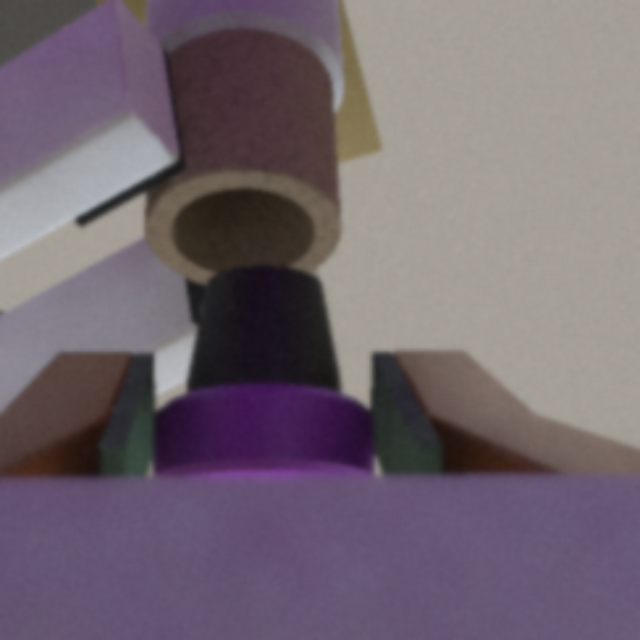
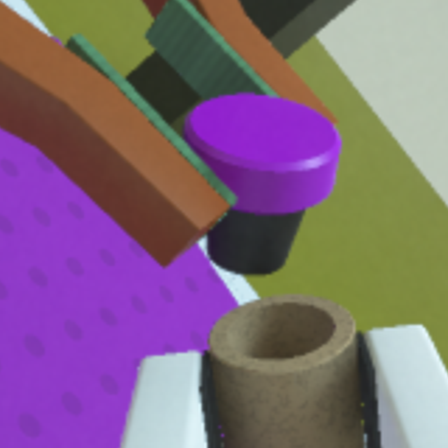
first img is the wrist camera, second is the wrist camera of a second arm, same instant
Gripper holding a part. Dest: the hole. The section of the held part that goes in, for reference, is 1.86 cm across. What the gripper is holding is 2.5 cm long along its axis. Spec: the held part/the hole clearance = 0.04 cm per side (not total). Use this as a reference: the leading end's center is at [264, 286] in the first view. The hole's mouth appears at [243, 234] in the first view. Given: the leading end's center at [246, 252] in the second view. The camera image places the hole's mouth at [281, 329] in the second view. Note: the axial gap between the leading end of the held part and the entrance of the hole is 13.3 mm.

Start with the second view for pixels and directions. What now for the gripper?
Tilt the part's rear end 13° to the left and 9° away from the viewer, pivoting on its leading end. Move the part 4.4 mm to the right and 5.8 mm toward the viewer. Then push it straight in.
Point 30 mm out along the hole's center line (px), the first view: [243, 432]
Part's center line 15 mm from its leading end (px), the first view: [264, 404]
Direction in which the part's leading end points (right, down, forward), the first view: [0.00, -0.95, 0.31]
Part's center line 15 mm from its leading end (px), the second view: [256, 180]
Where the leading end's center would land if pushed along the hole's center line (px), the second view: [255, 316]
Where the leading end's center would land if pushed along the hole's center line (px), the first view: [263, 202]
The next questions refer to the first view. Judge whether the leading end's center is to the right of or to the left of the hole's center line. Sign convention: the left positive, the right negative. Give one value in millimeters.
-2.6
